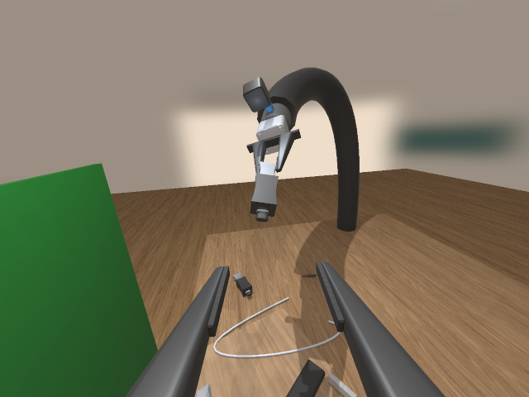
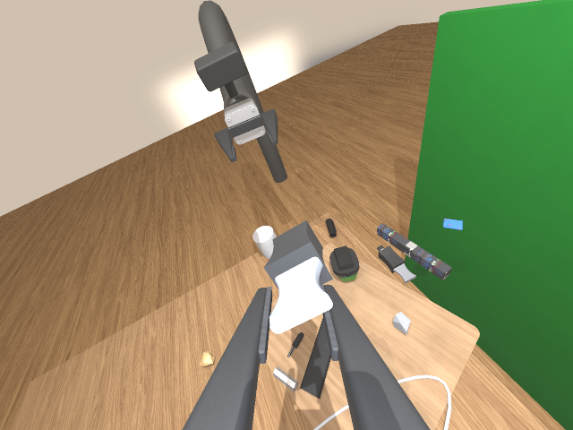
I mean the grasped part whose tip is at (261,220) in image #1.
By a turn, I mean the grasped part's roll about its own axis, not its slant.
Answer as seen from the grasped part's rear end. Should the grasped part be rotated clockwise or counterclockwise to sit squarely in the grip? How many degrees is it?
clockwise, 28 degrees
